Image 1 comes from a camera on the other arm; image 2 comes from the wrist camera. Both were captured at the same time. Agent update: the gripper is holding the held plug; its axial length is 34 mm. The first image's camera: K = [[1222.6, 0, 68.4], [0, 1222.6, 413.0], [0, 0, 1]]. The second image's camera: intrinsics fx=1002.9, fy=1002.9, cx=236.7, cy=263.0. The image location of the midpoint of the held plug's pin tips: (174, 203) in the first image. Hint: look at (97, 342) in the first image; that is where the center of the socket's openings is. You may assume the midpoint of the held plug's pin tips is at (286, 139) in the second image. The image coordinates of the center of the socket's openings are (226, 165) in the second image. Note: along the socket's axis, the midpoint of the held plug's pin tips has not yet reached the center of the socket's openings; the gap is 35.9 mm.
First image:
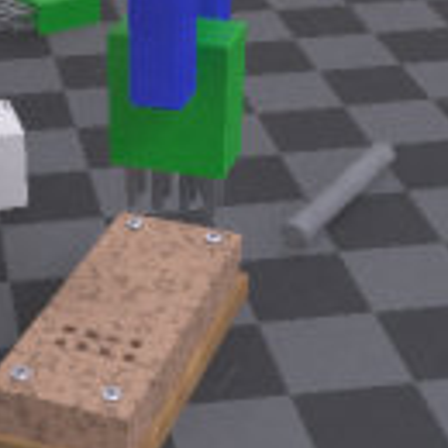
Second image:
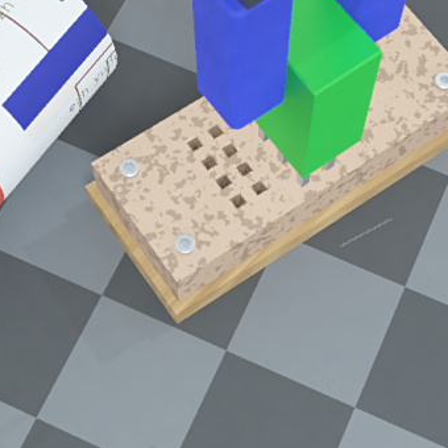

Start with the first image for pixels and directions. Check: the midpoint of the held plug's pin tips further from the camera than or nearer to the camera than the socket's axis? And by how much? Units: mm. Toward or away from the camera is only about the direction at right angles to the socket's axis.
Nearer, 5.9 mm
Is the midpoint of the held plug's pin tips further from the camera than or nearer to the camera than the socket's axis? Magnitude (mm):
Nearer, 5.9 mm
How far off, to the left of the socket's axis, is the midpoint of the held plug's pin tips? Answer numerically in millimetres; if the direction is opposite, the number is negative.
-15.1
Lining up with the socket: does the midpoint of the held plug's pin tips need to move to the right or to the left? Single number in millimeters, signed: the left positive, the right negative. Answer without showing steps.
15.1
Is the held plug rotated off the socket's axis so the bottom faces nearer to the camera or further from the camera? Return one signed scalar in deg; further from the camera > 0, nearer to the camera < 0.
1
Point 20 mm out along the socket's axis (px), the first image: (96, 260)
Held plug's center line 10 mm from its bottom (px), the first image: (175, 155)
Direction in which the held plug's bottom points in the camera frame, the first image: [0.05, 0.78, 0.63]
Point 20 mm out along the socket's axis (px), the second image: (228, 115)
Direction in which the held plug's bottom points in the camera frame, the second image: [0.00, 0.36, 0.93]
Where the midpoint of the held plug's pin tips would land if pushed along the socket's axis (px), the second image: (272, 226)
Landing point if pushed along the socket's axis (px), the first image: (169, 359)
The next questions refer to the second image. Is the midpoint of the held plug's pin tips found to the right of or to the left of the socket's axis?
Right
